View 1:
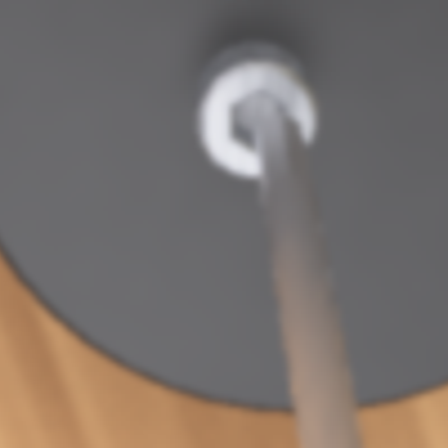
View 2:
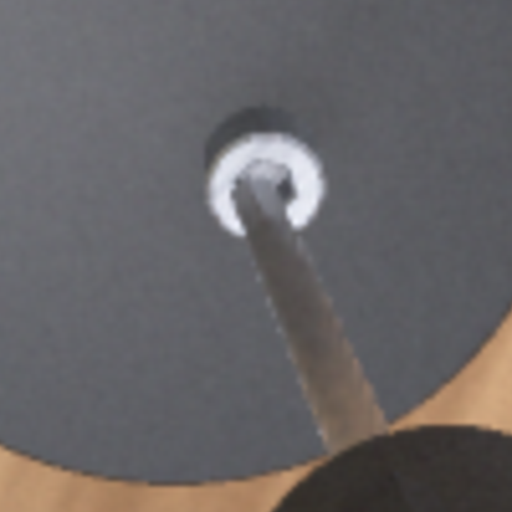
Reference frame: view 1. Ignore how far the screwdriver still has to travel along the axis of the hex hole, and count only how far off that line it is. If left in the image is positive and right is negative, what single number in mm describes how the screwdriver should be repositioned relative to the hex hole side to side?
+1 mm

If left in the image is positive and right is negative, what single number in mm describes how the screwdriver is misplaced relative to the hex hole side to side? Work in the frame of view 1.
-1 mm

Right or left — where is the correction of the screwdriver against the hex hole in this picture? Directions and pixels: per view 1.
Left

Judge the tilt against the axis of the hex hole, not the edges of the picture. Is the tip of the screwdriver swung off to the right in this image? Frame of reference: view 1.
Yes.

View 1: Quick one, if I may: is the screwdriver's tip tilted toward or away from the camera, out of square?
Toward

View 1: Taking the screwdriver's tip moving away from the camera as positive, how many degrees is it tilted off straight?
-7°
